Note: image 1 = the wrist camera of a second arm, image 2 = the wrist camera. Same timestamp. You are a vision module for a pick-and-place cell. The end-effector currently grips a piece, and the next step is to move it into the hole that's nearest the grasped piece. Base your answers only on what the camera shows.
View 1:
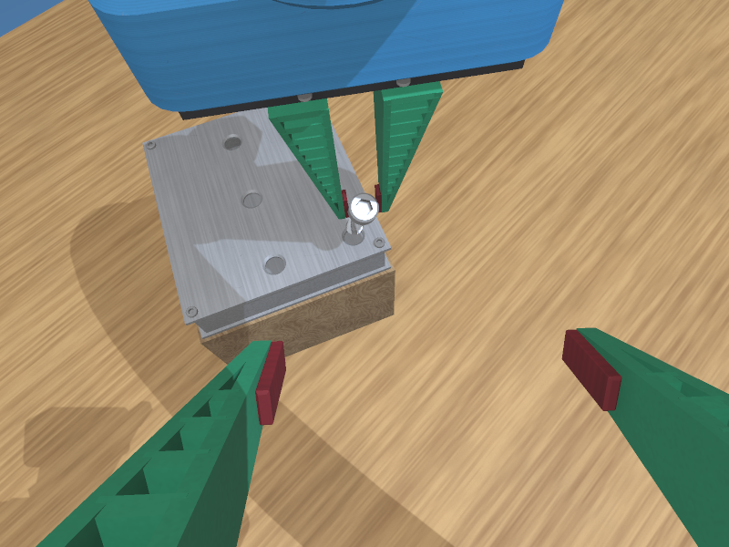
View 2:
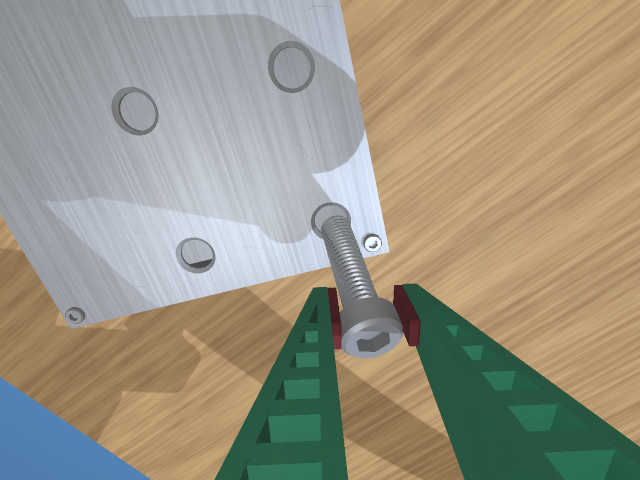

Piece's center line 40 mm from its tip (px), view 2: (367, 324)
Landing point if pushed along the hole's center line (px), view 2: (333, 219)
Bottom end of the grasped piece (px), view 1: (353, 227)
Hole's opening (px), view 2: (331, 221)
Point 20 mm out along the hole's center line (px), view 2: (334, 242)
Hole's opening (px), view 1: (353, 235)
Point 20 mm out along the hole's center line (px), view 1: (350, 218)
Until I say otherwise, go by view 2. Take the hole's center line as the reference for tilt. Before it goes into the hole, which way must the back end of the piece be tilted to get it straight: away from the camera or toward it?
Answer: The back end must be tilted 20.1° toward the camera.
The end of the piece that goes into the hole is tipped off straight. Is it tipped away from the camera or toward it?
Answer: toward
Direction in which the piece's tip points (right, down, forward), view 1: [-0.14, 0.13, 0.98]
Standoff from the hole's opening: 8 mm
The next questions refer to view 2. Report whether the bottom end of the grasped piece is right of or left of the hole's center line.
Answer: Right
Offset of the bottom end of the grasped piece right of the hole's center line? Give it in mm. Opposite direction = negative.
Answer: 1
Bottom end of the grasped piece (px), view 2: (335, 226)
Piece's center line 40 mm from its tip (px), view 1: (362, 209)
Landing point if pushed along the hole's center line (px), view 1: (354, 233)
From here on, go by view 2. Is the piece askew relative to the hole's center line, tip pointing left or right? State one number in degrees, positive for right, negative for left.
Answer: -4.8
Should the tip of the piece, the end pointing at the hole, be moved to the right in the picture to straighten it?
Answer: Yes
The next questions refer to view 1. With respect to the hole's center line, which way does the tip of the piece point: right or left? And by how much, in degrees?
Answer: Left, 8.4°
